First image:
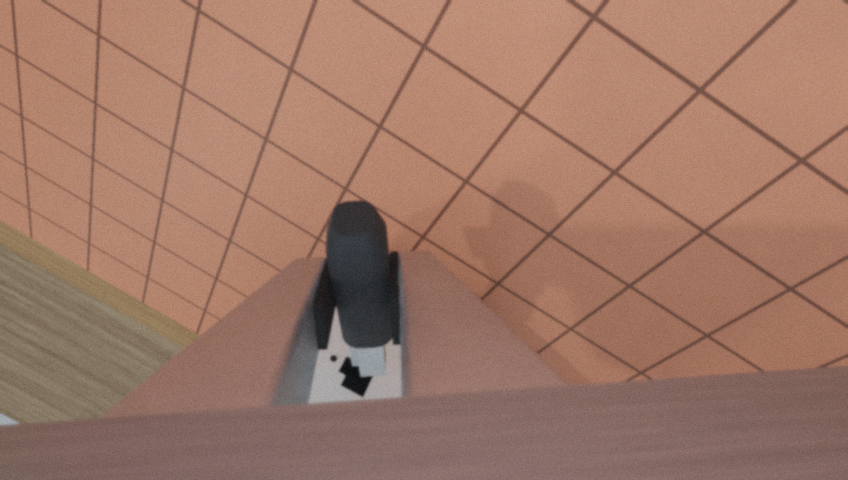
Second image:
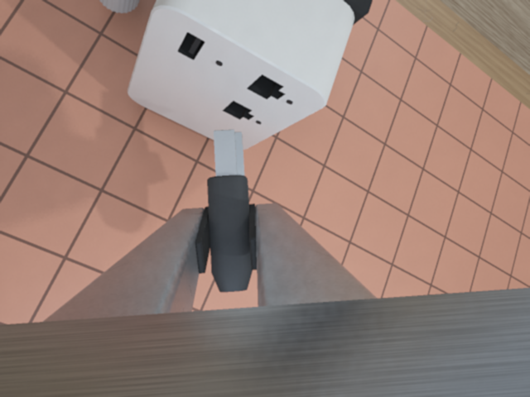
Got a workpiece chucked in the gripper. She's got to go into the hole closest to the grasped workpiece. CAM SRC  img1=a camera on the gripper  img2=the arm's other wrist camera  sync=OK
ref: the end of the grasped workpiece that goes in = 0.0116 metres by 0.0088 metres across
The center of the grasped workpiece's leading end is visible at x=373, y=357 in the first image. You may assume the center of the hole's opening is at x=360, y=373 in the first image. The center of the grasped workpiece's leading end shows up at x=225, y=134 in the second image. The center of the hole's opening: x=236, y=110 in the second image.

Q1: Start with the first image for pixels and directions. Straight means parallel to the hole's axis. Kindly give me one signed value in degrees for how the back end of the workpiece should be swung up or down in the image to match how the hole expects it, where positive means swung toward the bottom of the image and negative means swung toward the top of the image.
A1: +6°
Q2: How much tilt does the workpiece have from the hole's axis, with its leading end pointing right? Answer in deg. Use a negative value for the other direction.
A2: 23
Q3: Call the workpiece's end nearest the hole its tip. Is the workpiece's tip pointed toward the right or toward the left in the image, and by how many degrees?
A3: Toward the right, 23°
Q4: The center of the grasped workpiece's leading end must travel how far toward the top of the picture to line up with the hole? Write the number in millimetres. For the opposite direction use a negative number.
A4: -0.7
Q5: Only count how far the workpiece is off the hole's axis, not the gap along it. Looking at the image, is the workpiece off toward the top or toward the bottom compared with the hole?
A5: It's off toward the top of the image.
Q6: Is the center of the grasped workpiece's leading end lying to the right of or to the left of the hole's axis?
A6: right
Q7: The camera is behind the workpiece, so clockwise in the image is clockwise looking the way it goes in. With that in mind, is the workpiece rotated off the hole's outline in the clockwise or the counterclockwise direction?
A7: It's rotated off in the counterclockwise direction.
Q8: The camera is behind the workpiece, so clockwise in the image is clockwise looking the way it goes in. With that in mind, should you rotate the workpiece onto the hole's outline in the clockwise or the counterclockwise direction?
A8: Rotate it in the clockwise direction.
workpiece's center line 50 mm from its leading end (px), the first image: x=354, y=221
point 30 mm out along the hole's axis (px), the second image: x=204, y=192
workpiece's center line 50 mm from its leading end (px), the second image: x=233, y=286
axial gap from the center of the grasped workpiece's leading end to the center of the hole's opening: 9.0 mm
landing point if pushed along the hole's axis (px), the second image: x=234, y=110
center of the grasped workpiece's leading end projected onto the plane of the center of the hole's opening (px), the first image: x=363, y=371
